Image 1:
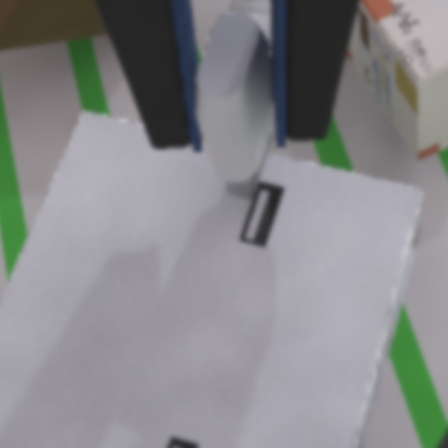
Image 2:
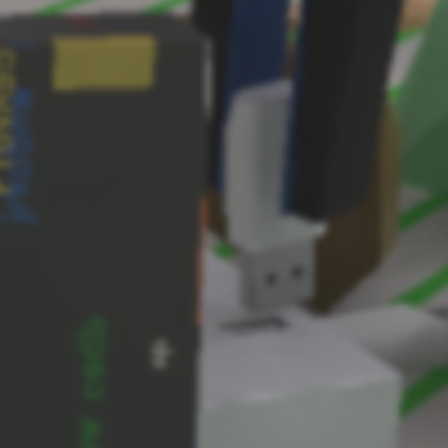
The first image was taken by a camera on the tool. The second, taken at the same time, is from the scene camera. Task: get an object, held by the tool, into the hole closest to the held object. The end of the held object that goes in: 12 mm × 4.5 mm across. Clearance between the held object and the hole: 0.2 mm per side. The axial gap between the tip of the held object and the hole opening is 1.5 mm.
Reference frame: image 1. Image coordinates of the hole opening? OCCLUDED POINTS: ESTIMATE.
(262, 213)

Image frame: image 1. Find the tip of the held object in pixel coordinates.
(250, 167)

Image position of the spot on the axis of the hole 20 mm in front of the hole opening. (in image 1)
(258, 151)

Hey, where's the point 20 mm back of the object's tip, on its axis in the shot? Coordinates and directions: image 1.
(239, 112)

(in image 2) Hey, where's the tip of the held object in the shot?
(277, 302)

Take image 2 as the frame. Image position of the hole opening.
(253, 325)

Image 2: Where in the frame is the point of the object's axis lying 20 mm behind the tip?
(276, 190)

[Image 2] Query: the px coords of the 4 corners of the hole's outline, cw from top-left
(214, 325), (276, 315), (292, 326), (230, 336)

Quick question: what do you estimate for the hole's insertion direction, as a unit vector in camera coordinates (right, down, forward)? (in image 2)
[-0.07, 0.97, 0.21]

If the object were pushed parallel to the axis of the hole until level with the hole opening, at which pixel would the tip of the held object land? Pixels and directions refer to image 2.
(276, 310)

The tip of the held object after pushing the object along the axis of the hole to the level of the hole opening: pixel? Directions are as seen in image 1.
(250, 171)

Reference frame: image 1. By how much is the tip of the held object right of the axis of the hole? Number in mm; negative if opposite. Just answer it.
-2

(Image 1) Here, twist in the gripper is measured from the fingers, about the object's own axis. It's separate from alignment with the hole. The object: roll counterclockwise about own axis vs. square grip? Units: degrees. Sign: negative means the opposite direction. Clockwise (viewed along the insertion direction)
-19

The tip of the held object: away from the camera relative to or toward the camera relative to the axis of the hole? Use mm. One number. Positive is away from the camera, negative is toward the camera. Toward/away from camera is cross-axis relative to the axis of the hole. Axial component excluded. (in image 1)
+9

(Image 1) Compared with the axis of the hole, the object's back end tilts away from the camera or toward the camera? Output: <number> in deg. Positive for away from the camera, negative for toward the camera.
-6

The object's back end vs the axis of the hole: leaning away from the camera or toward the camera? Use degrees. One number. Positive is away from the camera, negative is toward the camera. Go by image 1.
-6

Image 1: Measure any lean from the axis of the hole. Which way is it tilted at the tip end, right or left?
right

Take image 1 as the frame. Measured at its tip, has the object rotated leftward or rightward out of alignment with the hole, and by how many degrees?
Rightward, 3°
